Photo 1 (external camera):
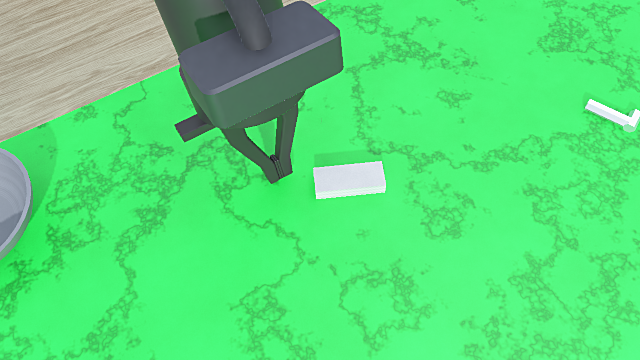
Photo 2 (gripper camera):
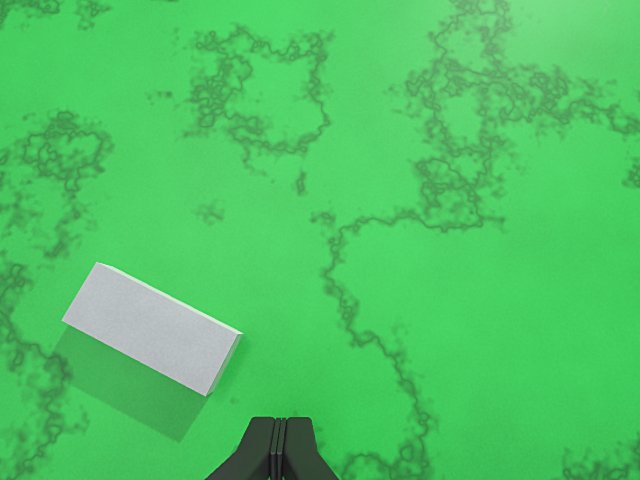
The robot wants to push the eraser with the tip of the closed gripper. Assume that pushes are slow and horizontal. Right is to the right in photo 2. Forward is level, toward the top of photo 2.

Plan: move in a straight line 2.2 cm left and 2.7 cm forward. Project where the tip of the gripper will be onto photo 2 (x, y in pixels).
(213, 342)

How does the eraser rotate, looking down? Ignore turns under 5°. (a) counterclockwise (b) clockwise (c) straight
a
